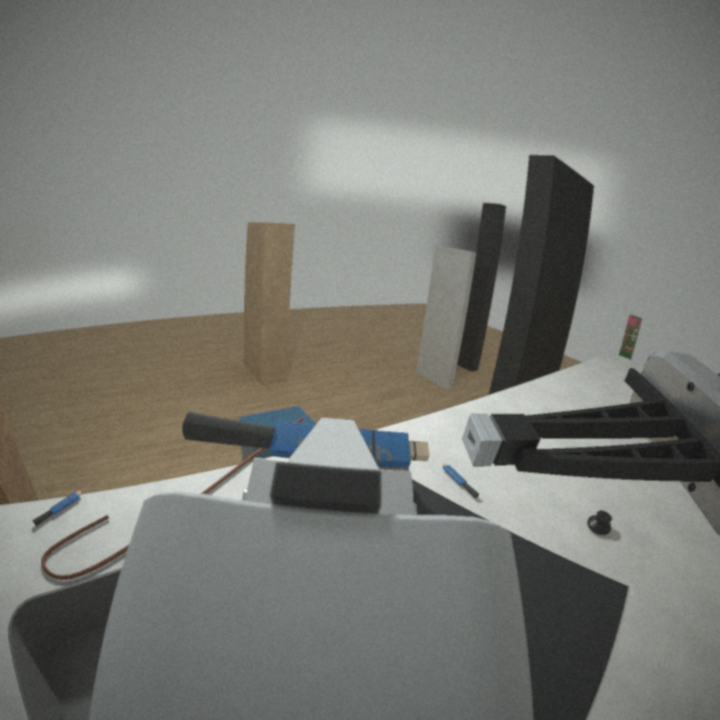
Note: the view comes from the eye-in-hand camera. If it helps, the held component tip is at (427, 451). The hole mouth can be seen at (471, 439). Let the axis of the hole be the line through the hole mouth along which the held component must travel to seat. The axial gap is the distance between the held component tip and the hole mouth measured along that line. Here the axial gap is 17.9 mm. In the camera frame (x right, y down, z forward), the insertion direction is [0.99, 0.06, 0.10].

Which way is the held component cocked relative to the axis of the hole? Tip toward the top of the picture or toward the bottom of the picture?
Down
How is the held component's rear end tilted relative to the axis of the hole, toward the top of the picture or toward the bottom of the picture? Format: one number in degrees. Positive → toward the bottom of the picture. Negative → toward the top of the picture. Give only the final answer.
-3
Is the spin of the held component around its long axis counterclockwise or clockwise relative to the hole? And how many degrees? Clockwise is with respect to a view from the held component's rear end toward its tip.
10° clockwise
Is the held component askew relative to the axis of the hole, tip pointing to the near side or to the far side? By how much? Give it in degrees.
2° to the near side
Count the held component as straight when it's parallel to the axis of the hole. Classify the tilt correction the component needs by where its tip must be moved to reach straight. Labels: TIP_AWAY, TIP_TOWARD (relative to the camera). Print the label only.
TIP_AWAY
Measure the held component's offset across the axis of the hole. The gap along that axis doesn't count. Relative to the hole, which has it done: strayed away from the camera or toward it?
toward
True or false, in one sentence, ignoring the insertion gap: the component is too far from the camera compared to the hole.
False, it is not too far from the camera.
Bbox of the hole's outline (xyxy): [467, 429, 475, 449]
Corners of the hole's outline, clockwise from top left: (469, 429), (475, 442), (472, 449), (467, 437)
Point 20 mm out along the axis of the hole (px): (414, 439)
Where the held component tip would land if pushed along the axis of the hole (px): (480, 451)
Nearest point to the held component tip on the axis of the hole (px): (421, 439)
